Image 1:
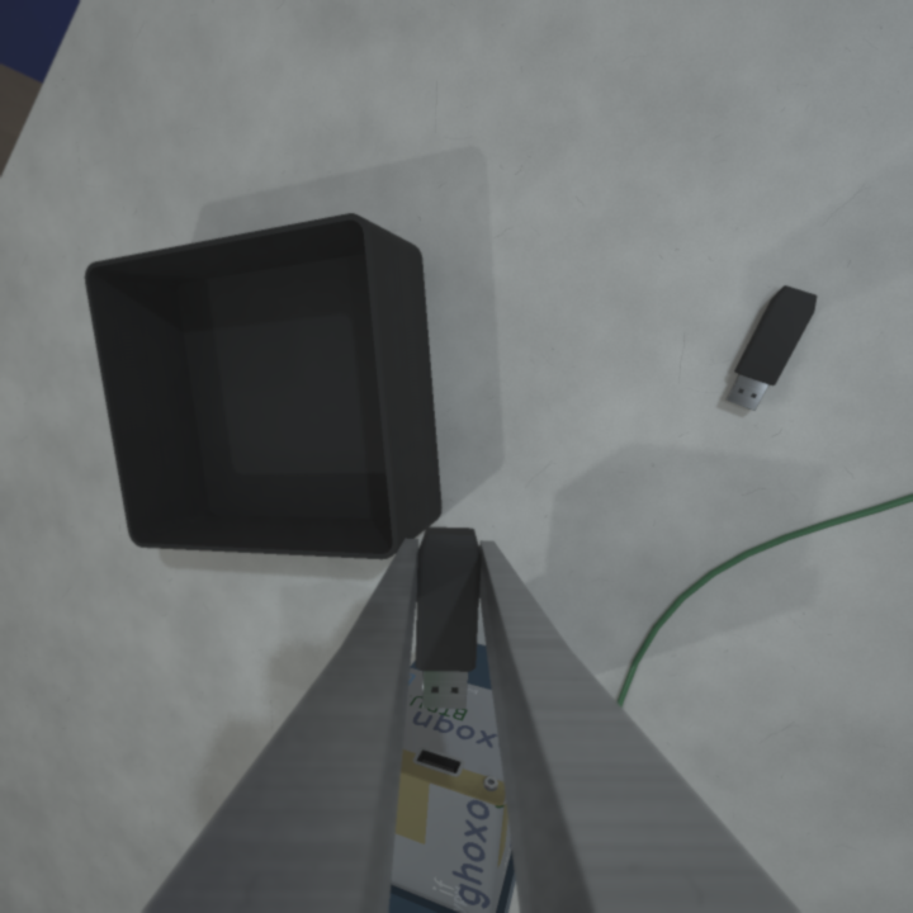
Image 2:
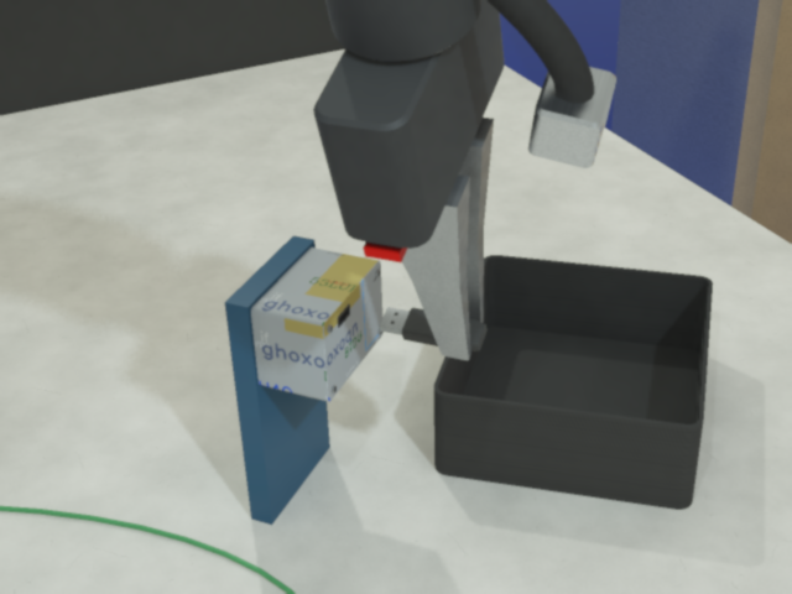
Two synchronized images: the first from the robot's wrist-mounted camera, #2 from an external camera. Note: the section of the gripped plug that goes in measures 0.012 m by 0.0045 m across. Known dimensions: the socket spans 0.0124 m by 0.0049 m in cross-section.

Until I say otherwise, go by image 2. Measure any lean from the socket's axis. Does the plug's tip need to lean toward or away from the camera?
It needs to lean away from the camera.

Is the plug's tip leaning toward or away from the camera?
It's leaning toward the camera.

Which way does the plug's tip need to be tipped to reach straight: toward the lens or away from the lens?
Away from the lens, by 2°.

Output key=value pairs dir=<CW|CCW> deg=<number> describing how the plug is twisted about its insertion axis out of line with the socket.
dir=CCW deg=20

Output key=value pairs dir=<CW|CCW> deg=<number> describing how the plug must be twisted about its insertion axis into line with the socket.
dir=CW deg=20

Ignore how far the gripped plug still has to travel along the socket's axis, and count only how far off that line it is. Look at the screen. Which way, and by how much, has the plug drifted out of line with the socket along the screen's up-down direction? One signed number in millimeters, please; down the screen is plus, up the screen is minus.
-3 mm

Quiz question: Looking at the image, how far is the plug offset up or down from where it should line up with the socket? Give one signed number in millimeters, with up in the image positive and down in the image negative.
+3 mm

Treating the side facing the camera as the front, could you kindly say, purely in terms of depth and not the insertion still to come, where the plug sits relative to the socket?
In front of it

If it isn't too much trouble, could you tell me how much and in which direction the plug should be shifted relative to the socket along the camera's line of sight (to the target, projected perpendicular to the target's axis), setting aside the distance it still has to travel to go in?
4 mm away from the camera
